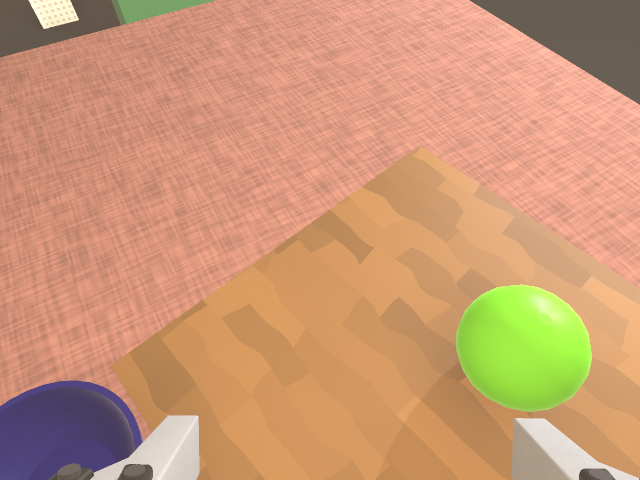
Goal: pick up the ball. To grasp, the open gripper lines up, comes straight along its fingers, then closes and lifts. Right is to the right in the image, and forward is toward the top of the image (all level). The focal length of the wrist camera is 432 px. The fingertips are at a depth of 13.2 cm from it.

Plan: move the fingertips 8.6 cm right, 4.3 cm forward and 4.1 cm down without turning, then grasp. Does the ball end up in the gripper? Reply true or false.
false

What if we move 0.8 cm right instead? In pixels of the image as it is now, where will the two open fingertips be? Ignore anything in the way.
(224, 445) and (537, 448)

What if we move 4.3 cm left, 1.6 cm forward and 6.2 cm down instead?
(140, 434) and (356, 436)

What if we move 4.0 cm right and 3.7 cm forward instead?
(328, 332) and (599, 334)

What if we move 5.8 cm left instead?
(12, 445) and (323, 448)
